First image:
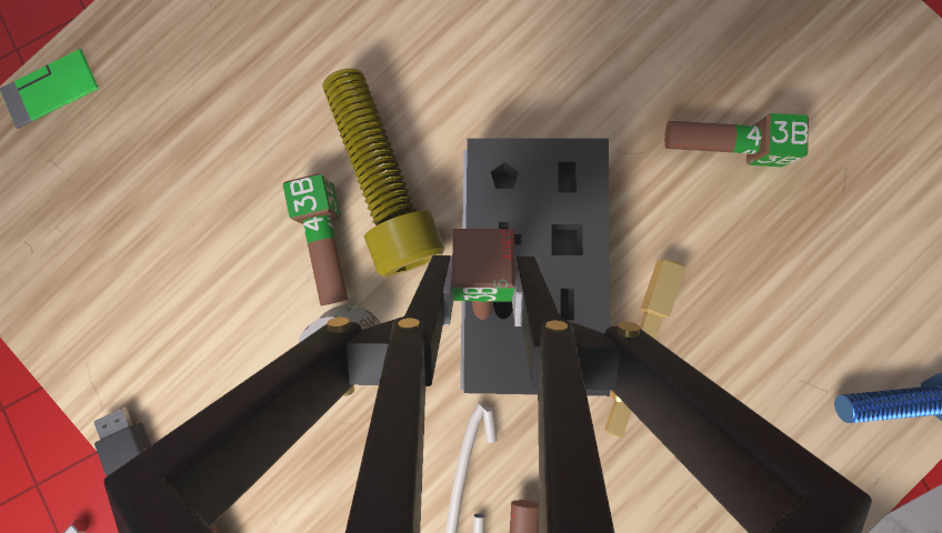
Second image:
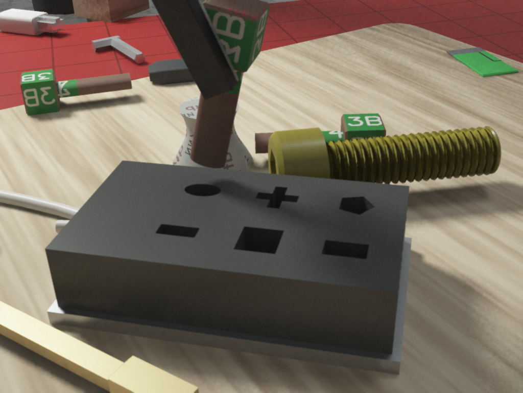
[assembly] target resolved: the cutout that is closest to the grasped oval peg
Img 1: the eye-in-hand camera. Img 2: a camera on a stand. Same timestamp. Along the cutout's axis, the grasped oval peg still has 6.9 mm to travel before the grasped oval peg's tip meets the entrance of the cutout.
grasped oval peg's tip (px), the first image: [482, 303]
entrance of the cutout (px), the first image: [503, 303]
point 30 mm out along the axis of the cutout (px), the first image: [506, 303]
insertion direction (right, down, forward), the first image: [0.03, 0.08, 1.00]
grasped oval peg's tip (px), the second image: [207, 160]
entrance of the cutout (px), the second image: [202, 190]
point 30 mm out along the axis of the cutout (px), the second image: [195, 108]
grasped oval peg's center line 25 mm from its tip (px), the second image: [219, 96]
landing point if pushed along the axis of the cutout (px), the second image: [208, 178]
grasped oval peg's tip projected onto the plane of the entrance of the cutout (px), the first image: [482, 303]
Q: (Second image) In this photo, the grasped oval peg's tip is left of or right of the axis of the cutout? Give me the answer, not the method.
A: right
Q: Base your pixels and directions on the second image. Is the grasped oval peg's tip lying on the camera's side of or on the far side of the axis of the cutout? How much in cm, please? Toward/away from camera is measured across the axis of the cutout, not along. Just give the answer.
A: 0.79 cm to the far side
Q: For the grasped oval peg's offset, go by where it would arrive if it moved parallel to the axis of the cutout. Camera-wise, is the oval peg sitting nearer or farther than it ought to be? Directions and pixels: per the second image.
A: farther
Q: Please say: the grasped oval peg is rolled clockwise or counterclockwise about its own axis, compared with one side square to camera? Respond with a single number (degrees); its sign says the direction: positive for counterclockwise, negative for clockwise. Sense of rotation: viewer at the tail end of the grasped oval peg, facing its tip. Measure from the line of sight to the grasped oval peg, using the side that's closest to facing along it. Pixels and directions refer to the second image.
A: -12
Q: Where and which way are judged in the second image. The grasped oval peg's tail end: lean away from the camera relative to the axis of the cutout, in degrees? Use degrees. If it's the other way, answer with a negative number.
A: -5
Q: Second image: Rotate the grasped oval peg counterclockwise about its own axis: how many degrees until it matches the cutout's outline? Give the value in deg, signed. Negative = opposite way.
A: 0
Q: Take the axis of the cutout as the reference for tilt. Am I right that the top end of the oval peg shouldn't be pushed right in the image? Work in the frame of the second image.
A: Yes
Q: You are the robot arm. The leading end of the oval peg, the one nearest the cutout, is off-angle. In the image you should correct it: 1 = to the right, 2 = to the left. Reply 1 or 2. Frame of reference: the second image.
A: 1
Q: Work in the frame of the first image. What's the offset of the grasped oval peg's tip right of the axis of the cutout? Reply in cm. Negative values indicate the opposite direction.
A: -0.83
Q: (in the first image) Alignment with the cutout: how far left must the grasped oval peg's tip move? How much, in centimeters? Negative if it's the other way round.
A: -0.83
